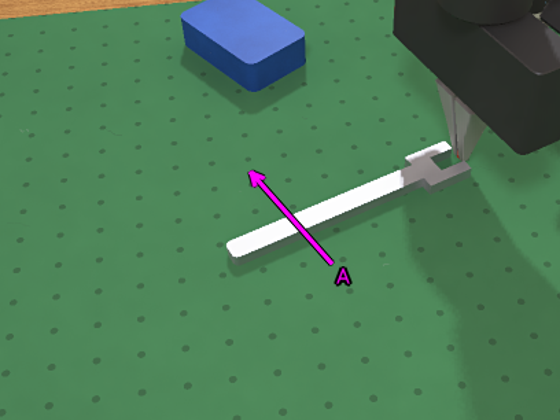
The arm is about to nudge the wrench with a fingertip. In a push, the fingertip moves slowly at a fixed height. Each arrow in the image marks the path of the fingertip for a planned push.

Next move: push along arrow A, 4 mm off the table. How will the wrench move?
It slides, and turns clockwise by about 40° (seen from above).
